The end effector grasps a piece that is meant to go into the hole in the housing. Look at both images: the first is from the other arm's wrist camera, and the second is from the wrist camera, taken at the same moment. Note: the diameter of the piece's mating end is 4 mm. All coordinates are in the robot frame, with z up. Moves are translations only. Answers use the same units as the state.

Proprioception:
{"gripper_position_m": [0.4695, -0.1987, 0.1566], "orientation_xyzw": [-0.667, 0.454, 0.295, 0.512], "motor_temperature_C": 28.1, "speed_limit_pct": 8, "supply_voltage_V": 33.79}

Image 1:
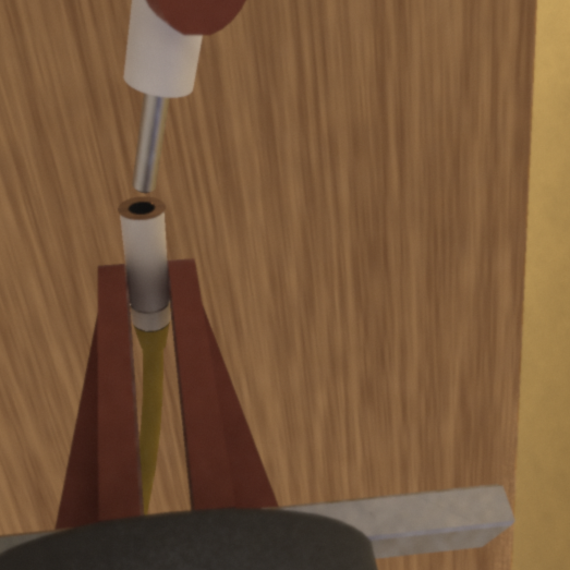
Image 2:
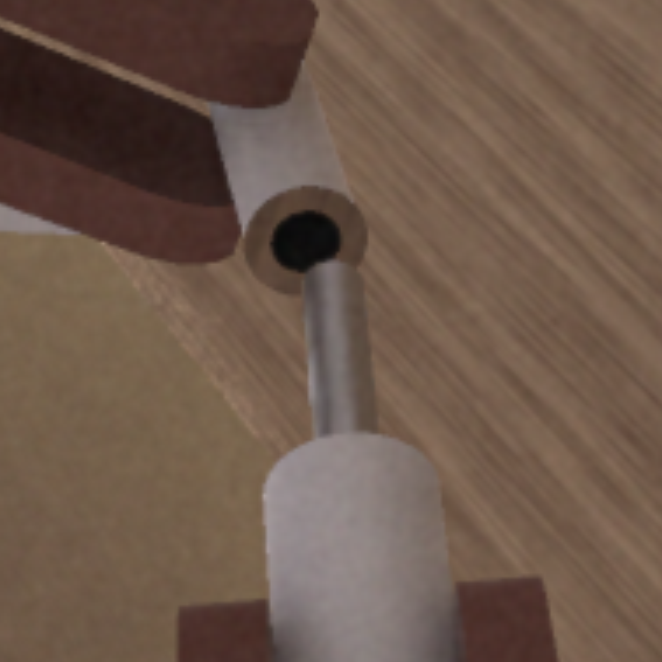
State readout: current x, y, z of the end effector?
[0.4695, -0.1987, 0.1566]
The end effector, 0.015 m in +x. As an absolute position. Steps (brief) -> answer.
Now at [0.4695, -0.1987, 0.1566]
Move by [0.0150, 0.0000, 0.0000]
x: 0.4695 + 0.0150 = 0.4845
y: -0.1987 + 0.0000 = -0.1987
z: 0.1566 + 0.0000 = 0.1566
Final answer: [0.4845, -0.1987, 0.1566]
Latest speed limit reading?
8%
